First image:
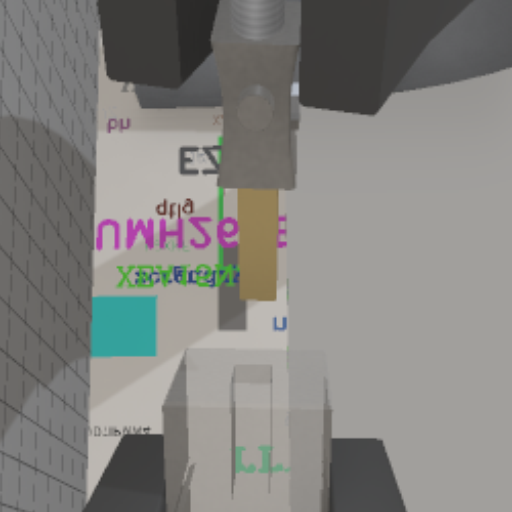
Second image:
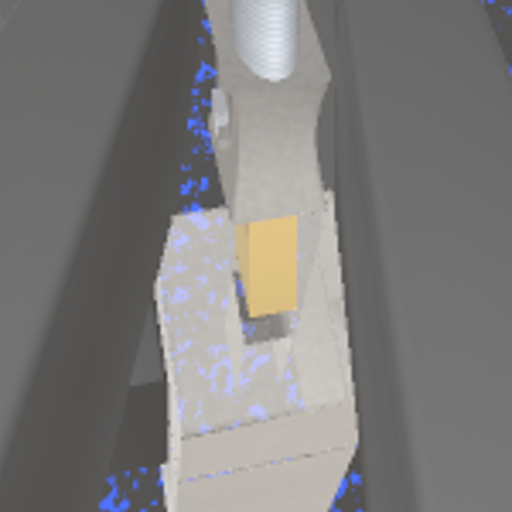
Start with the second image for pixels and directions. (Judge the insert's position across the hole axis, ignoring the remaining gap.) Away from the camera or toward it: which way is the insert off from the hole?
toward

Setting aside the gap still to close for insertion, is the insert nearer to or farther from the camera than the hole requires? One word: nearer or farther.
nearer

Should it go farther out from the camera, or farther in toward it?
Farther out from the camera, 2.1 mm.

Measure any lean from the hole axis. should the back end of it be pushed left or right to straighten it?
right

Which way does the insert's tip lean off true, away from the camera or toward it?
Toward

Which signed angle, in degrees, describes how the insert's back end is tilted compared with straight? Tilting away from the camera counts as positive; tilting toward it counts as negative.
+19°
